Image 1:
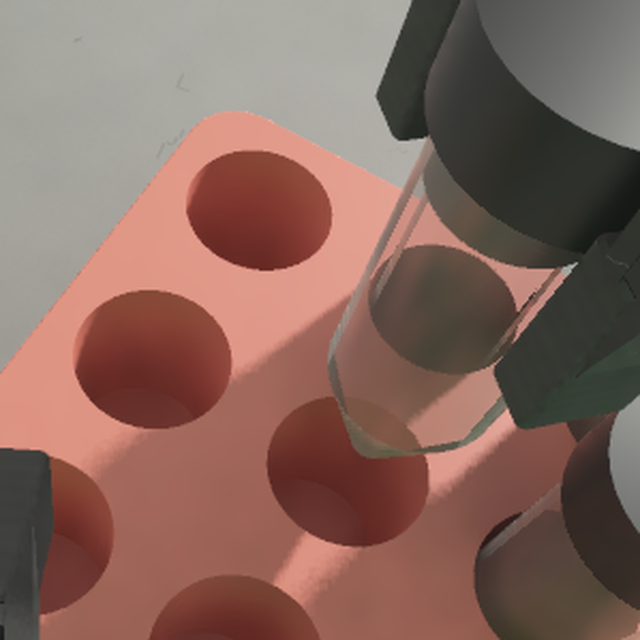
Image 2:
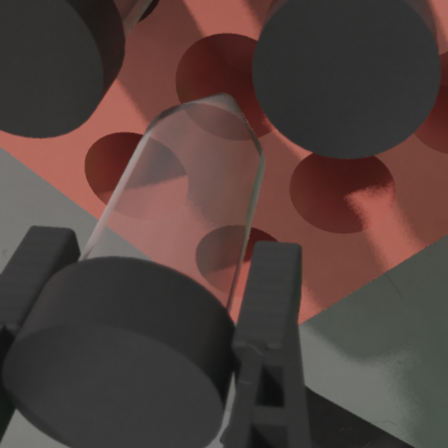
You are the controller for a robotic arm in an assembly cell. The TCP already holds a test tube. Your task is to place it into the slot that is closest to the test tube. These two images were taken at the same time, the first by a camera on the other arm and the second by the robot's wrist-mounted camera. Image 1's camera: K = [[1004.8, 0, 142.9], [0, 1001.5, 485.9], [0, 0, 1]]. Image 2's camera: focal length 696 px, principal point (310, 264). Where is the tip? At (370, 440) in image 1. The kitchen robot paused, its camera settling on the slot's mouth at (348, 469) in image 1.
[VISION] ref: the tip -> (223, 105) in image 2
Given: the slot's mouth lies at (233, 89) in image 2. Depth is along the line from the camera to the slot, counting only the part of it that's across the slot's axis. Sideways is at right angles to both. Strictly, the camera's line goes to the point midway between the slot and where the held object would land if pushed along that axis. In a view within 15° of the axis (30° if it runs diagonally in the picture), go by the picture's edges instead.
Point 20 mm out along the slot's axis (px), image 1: (383, 415)
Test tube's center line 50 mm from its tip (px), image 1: (495, 252)
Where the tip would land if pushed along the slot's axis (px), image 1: (354, 465)
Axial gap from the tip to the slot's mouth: 9.8 mm
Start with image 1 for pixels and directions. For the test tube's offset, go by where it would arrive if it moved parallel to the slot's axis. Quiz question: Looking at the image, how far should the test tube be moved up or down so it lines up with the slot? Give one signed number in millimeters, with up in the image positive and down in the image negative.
-0.8 mm
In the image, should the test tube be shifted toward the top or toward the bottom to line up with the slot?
Toward the bottom
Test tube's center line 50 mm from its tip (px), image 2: (171, 246)
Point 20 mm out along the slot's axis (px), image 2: (217, 133)
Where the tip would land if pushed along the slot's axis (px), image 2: (230, 85)
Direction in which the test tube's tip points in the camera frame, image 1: [-0.07, 0.38, 0.92]
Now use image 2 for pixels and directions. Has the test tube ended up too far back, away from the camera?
No
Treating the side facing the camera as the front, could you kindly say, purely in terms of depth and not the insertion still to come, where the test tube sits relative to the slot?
In front of it
